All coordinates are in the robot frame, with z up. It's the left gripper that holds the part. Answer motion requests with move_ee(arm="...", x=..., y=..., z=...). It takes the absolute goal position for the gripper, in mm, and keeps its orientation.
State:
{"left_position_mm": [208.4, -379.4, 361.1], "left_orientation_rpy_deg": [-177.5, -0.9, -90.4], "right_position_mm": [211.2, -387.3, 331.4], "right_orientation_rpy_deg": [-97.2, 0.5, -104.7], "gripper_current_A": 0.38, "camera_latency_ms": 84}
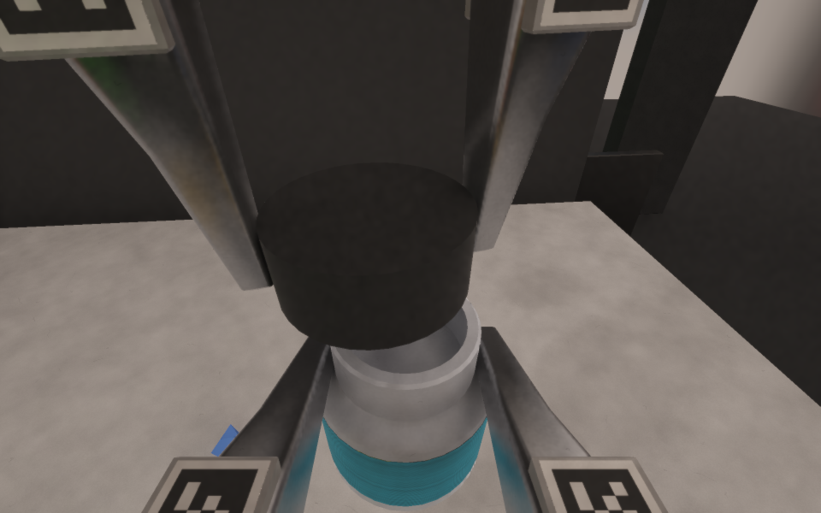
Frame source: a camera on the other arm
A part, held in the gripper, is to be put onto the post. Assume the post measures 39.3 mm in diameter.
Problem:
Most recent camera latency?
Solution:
84 ms

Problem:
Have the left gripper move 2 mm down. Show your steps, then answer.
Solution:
Now at [208.4, -379.4, 361.1]
Move by [0.0, 0.0, -2.0]
x: 208.4 + 0.0 = 208.4
y: -379.4 + 0.0 = -379.4
z: 361.1 - 2.0 = 359.1
Answer: move_ee(arm="left", x=208.4, y=-379.4, z=359.1)
